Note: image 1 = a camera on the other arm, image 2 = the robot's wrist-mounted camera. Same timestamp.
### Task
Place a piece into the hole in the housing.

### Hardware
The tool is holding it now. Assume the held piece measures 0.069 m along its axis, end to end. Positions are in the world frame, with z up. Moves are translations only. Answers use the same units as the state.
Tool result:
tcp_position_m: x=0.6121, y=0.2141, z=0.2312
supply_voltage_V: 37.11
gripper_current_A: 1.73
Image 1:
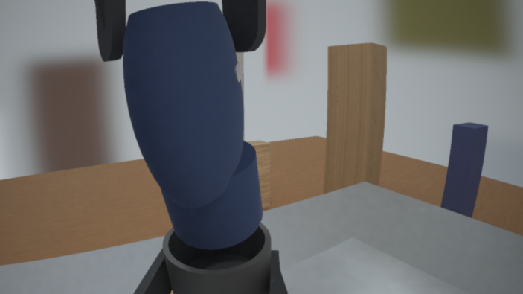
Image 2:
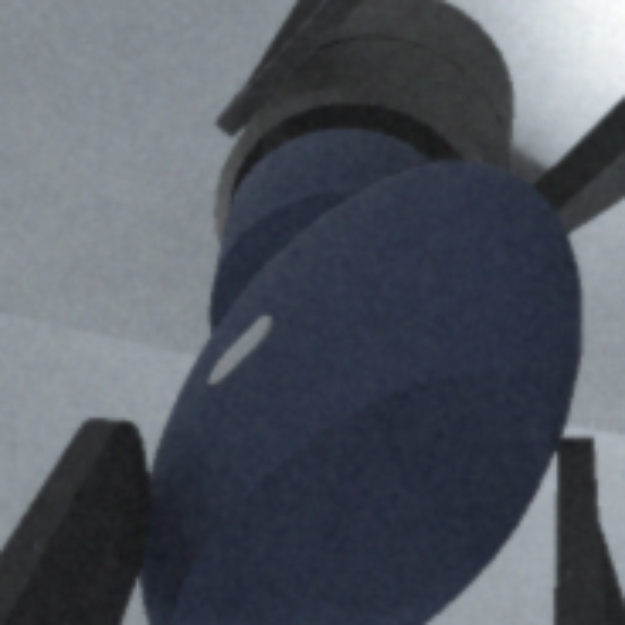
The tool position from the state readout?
x=0.6121, y=0.2141, z=0.2312
